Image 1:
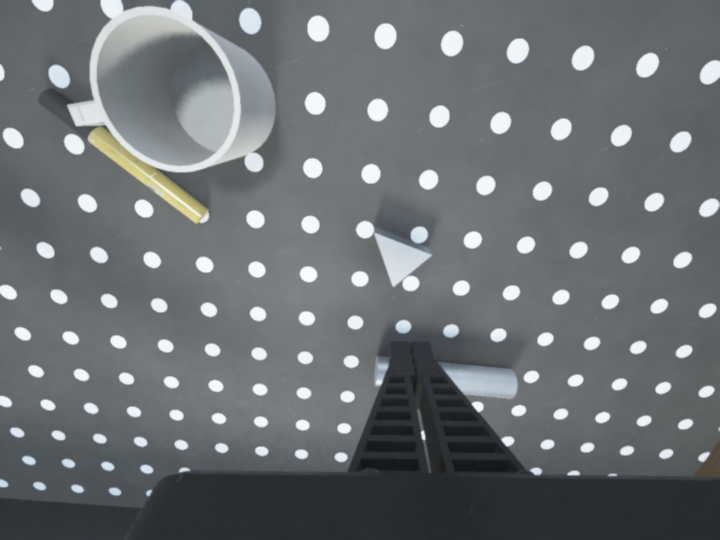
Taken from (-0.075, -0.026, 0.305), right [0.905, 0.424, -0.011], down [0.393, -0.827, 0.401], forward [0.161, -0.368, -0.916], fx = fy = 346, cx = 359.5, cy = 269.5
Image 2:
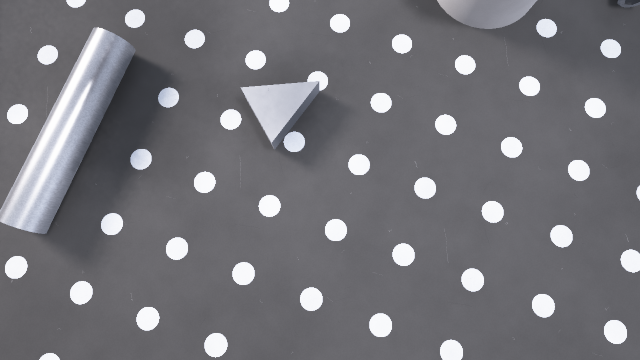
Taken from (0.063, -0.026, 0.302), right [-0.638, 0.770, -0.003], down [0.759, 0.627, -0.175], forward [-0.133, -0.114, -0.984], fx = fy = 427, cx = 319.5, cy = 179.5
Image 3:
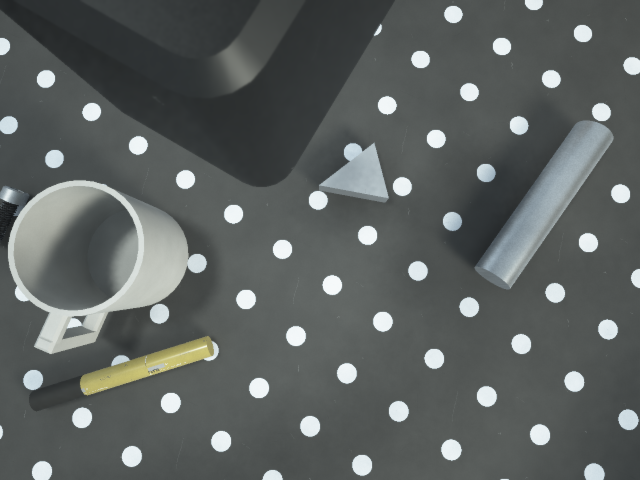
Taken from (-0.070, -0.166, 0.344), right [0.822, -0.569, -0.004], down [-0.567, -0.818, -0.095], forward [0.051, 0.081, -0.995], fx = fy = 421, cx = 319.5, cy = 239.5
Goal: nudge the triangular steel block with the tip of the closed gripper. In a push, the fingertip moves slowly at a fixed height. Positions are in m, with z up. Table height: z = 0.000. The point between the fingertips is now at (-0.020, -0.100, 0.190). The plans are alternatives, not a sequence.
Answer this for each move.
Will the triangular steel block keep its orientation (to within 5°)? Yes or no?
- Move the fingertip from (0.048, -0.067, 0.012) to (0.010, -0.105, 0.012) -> No
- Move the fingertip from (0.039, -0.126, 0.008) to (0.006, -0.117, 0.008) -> Yes
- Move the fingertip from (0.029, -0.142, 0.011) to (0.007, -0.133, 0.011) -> No
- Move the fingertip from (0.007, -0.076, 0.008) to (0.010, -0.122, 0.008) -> No
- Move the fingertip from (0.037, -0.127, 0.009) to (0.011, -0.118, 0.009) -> Yes
